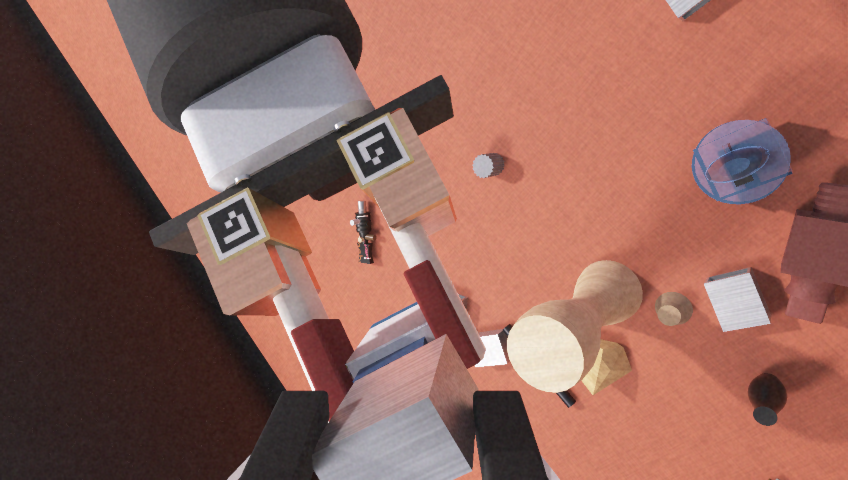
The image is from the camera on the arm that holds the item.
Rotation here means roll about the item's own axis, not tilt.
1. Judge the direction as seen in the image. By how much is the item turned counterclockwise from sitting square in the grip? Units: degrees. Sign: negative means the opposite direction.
+30
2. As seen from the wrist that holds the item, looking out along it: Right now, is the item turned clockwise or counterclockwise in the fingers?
Counterclockwise
